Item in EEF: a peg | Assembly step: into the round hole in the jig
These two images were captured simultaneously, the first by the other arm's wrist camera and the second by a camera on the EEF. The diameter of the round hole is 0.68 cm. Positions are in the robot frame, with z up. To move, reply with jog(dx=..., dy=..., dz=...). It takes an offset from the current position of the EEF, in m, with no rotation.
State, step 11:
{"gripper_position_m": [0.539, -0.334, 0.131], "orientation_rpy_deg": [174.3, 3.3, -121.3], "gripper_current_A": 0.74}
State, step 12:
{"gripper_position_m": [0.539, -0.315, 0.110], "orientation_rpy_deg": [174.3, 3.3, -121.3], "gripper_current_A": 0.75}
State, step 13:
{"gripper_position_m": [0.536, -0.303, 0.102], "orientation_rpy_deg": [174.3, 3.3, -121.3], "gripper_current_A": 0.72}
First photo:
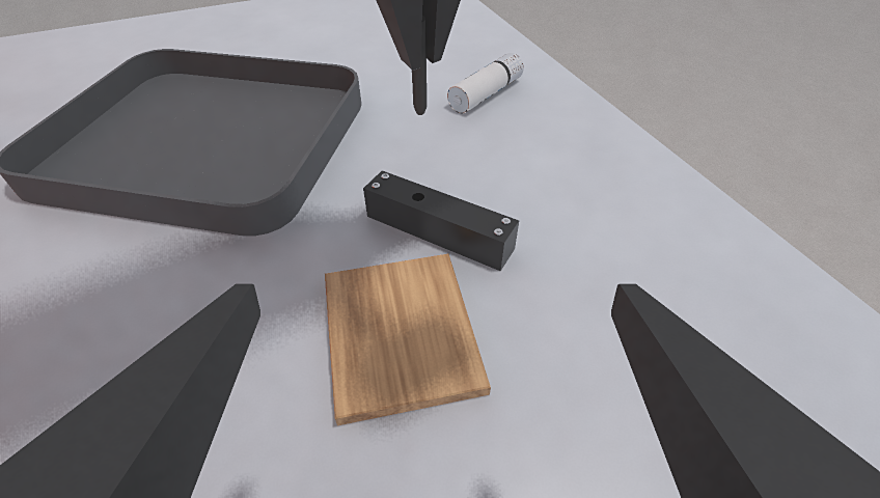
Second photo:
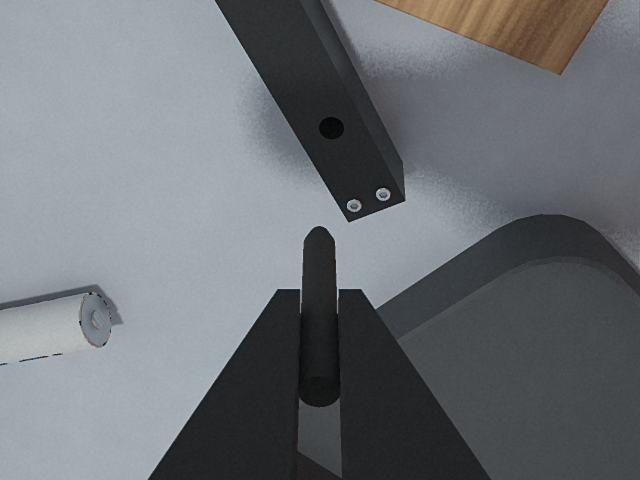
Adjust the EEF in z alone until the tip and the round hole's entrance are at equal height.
jog(dx=0.000, dy=0.000, dz=-0.054)
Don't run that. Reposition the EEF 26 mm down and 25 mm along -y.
jog(dx=0.000, dy=-0.025, dz=-0.026)
